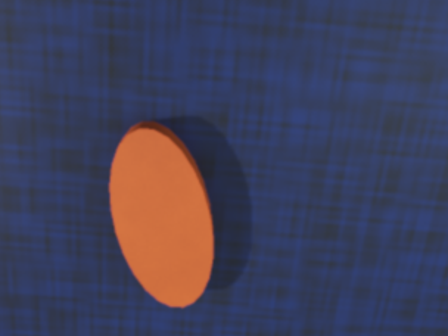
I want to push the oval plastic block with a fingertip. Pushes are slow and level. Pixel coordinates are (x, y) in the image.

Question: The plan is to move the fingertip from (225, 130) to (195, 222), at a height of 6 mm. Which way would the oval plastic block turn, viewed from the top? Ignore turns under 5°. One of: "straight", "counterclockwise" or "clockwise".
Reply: clockwise
